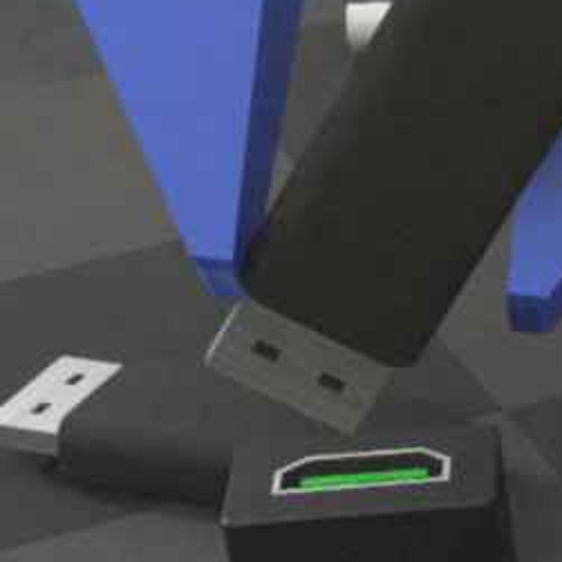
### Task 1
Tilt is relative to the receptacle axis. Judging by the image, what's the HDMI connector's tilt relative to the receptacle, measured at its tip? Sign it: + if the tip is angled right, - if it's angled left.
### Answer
-33°
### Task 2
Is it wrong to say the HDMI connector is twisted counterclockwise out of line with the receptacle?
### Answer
Yes
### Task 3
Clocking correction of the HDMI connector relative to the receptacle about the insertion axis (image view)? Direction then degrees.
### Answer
CCW 3 deg
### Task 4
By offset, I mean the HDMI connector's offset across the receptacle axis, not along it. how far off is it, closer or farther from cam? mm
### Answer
closer, 1.9 mm
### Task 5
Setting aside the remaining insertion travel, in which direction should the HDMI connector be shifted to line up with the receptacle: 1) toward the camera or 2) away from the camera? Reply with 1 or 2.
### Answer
2
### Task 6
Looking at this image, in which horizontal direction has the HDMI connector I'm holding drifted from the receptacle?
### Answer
To the left.
